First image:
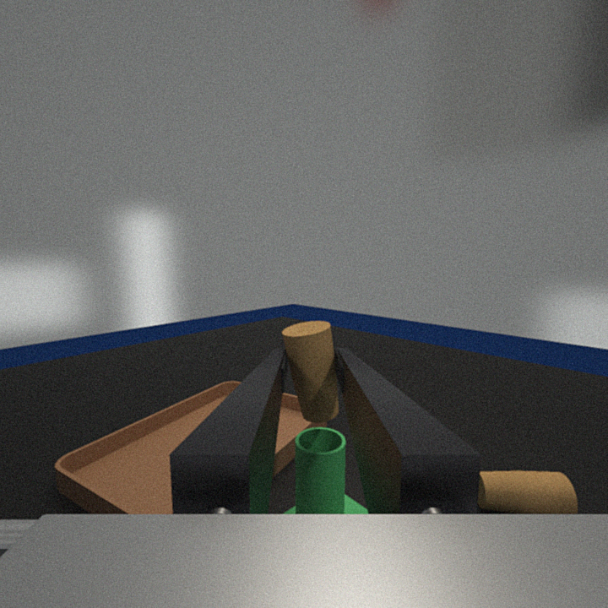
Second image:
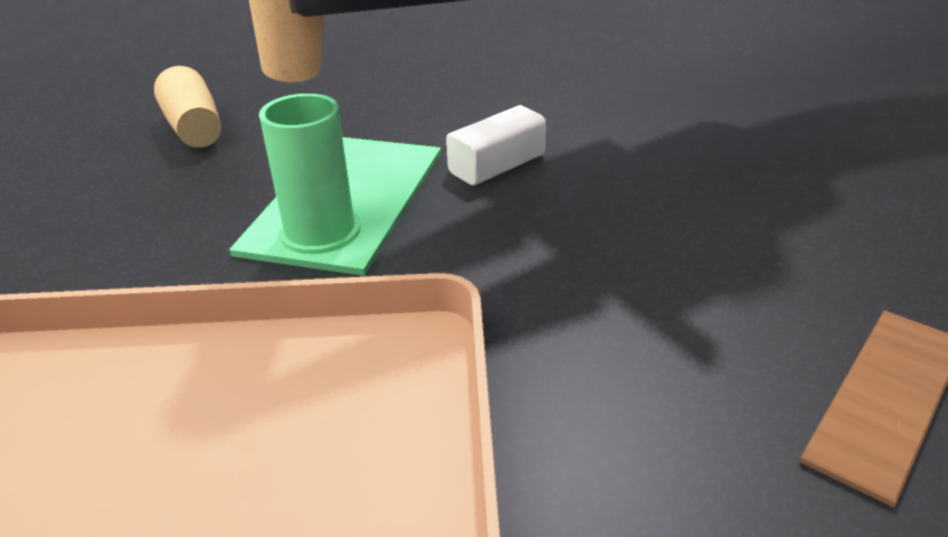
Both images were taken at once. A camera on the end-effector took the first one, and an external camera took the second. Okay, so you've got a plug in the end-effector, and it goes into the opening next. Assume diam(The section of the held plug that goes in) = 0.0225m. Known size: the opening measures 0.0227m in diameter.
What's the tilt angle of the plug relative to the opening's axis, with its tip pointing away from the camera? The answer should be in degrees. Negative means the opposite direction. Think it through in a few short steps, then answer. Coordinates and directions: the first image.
If it were straight, the plug would be seen about 64° from end-on
It's seen about 61° from end-on
Its upper end leans 64 - 61 = 3° towards the camera, so its tip points away from the camera
Answer: +3
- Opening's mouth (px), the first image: (320, 439)
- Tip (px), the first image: (320, 412)
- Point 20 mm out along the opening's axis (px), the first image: (320, 403)
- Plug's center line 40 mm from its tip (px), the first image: (308, 338)
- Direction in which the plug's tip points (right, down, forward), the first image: [0.16, 0.97, 0.20]
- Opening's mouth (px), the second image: (299, 110)
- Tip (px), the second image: (291, 67)
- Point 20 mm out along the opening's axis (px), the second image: (288, 52)
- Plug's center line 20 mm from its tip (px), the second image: (287, 7)
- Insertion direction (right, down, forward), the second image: [0.03, 0.80, 0.60]
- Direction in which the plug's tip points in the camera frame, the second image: [-0.10, 0.73, 0.68]
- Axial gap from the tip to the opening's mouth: 15.0 mm
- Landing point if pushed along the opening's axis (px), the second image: (298, 110)
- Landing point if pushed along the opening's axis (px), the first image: (320, 439)

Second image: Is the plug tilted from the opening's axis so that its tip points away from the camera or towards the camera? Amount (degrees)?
Away, 8 degrees

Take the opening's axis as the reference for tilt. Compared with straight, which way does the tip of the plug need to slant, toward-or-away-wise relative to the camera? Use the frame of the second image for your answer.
Toward the camera
